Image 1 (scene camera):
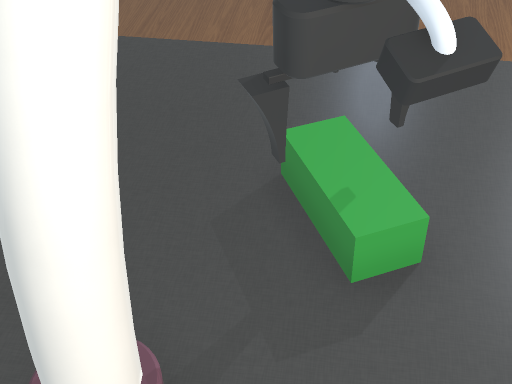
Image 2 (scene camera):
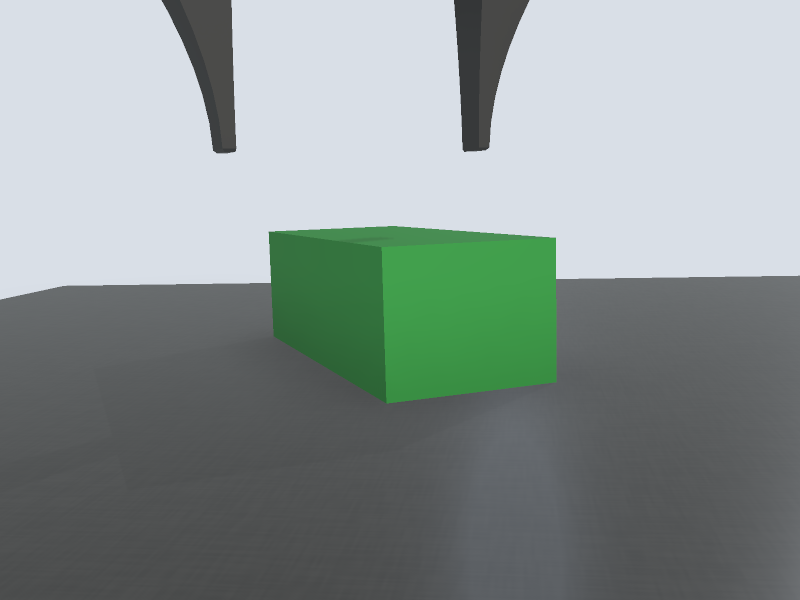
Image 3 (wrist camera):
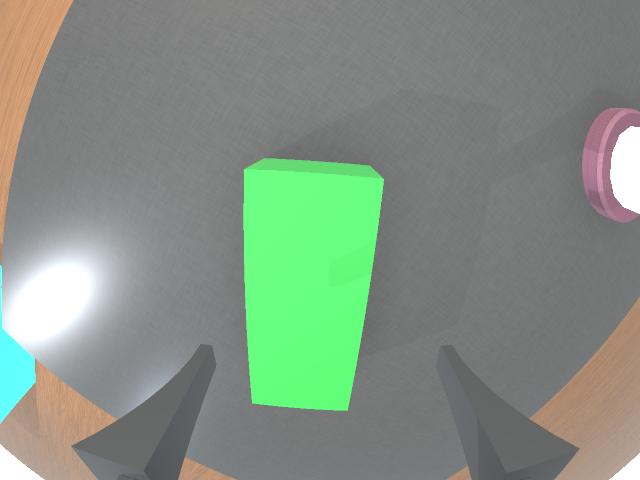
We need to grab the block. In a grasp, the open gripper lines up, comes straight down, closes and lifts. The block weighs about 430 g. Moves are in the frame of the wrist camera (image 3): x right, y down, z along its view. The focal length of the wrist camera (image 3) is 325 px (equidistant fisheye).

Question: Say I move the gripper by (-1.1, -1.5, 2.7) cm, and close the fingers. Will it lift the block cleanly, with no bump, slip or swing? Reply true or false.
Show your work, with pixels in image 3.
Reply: Open fingertips: (207, 310) and (402, 312)
Their height above the table: 5.3 cm
Way in: clear.
Between the pads: nothing. They close 0.3 cm short of it.
Answer: false

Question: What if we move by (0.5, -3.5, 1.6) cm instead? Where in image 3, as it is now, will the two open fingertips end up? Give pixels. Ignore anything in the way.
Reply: (230, 275) and (440, 275)

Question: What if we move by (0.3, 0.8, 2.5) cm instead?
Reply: (234, 353) and (426, 353)

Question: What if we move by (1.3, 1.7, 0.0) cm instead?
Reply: (244, 389) and (460, 384)

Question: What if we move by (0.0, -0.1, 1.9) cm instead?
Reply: (225, 339) and (425, 340)

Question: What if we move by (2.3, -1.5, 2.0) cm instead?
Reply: (267, 316) and (466, 313)

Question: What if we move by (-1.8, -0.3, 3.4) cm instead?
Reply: (202, 327) and (386, 330)

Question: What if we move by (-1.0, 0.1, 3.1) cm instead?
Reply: (213, 337) and (400, 340)
